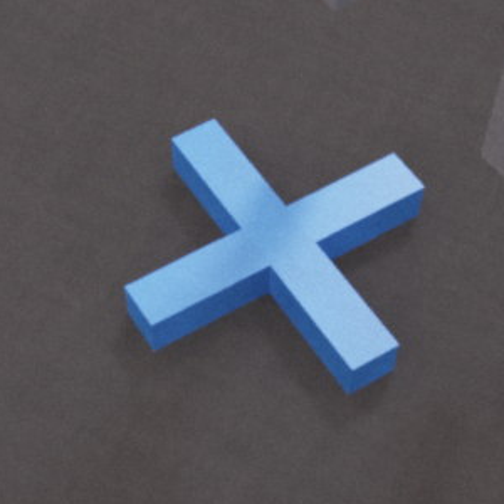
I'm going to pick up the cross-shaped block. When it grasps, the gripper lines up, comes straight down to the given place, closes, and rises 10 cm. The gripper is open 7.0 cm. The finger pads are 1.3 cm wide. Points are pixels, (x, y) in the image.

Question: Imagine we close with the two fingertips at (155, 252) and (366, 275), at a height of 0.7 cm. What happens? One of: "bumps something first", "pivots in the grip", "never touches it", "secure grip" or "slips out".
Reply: secure grip
